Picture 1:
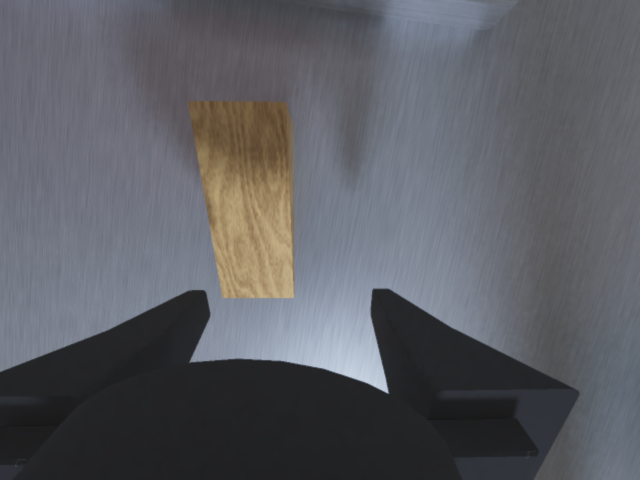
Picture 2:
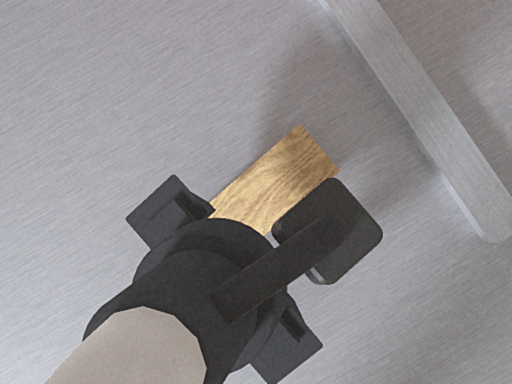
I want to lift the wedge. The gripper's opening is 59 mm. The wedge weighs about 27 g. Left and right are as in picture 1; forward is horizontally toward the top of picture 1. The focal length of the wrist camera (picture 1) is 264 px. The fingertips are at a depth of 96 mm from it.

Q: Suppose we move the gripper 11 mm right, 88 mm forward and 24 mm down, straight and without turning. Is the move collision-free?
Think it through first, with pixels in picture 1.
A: Path of the gripper's tip: (290, 302) to (320, 74)
Height above the table: 36 mm to 12 mm
After 55 mm, a finger hits the wedge at (230, 147).
Answer: No

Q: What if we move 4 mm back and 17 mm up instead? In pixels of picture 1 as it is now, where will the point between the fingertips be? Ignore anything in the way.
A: (284, 337)

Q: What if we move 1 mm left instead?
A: (286, 302)

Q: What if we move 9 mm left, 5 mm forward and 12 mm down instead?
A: (269, 279)

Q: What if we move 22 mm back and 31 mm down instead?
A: (297, 321)
